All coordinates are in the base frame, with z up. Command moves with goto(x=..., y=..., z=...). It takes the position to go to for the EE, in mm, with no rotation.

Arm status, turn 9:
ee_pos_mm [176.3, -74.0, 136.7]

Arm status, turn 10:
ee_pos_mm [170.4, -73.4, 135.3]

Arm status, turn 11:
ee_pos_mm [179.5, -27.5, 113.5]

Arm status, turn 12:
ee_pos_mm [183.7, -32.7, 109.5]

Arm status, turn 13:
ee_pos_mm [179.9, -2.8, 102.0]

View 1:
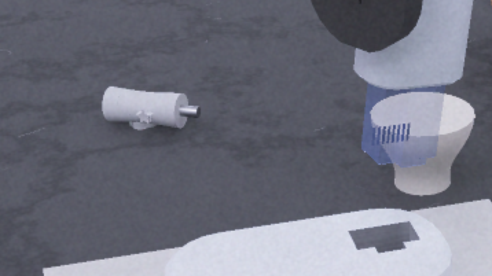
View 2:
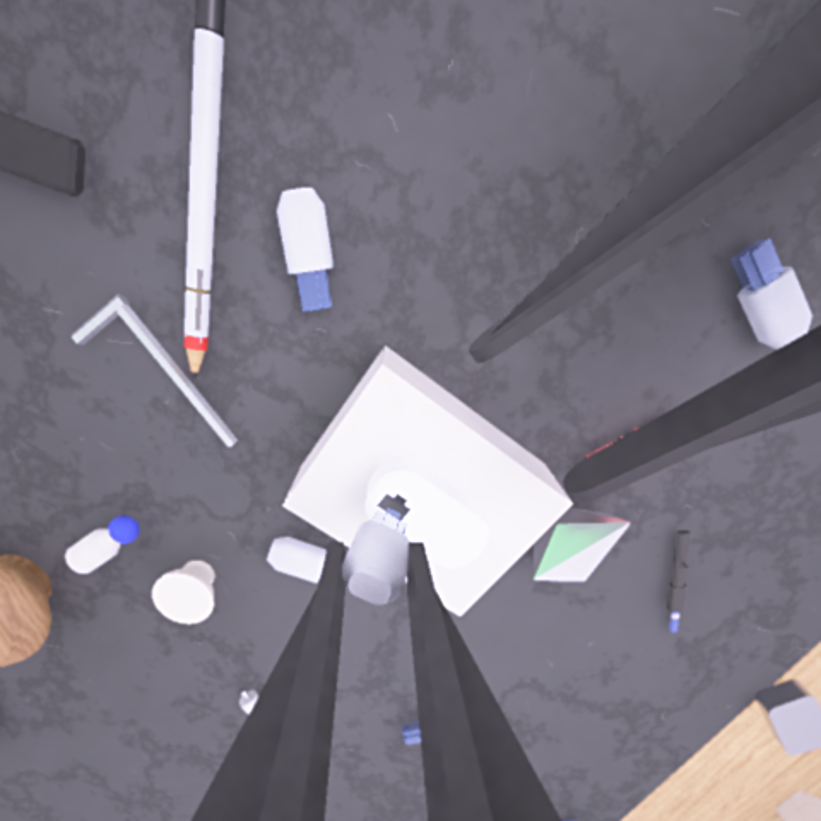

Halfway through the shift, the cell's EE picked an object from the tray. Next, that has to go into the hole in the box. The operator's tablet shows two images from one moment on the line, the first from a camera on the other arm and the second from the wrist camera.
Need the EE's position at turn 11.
[179.5, -27.5, 113.5]
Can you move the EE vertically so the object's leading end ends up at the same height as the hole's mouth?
goto(x=179.9, y=-2.8, z=85.1)
